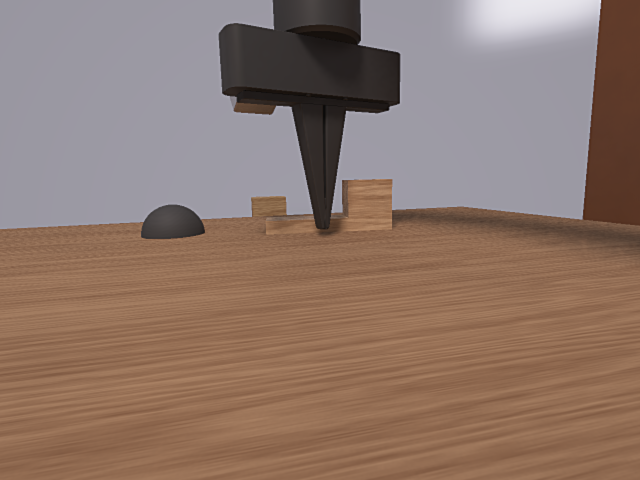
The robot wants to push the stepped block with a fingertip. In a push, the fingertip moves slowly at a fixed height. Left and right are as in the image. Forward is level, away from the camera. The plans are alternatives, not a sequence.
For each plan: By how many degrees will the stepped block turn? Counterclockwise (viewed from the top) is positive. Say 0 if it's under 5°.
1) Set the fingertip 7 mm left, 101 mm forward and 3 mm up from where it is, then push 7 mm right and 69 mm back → 33
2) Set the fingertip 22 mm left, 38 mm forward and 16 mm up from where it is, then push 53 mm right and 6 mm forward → 0
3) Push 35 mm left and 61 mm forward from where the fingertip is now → -35
